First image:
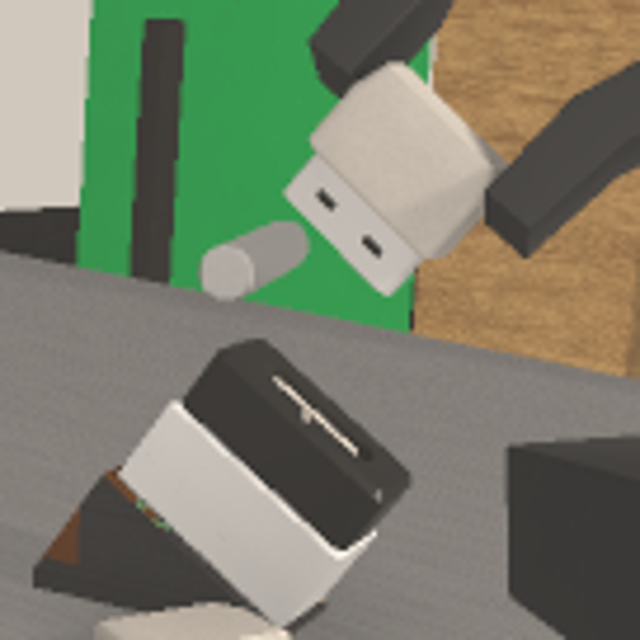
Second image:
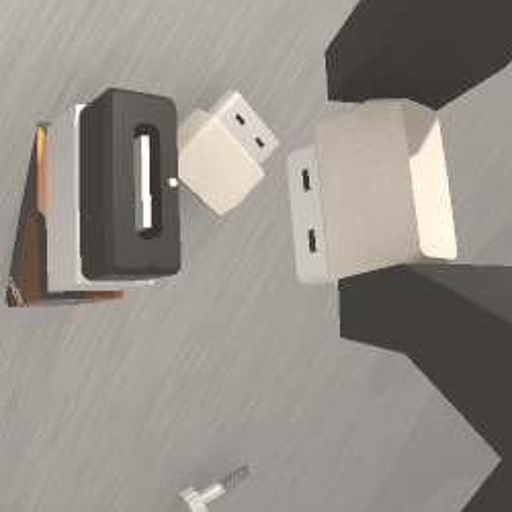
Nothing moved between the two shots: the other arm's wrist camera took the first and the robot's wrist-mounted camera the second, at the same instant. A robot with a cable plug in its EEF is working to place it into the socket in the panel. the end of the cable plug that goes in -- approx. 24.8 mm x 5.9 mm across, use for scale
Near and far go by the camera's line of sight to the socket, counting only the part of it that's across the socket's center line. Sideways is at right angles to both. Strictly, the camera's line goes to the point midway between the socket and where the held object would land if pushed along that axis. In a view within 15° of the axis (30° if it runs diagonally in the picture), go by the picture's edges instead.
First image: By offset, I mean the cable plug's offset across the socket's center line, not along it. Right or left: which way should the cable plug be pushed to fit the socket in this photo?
It should be pushed to the right.
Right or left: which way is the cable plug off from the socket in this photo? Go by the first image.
It's off to the left.
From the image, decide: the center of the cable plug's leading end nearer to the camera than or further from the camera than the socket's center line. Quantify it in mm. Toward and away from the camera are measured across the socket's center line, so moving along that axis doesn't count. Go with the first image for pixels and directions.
11.1 mm nearer
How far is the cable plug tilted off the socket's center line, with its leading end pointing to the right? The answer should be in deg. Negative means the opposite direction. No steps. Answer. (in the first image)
-4
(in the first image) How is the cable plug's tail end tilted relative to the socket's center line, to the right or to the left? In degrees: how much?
4° right
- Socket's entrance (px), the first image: (318, 411)
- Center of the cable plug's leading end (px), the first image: (337, 242)
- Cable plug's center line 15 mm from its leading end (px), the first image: (395, 176)
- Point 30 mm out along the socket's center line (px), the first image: (419, 283)
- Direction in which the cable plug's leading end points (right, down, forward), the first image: [-0.62, 0.69, 0.38]
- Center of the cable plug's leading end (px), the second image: (302, 218)
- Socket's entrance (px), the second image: (147, 180)
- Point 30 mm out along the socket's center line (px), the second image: (237, 141)
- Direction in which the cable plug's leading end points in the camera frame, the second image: [-0.63, 0.04, 0.78]
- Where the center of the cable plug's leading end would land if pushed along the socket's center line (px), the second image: (205, 241)
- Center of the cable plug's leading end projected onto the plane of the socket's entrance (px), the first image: (234, 378)
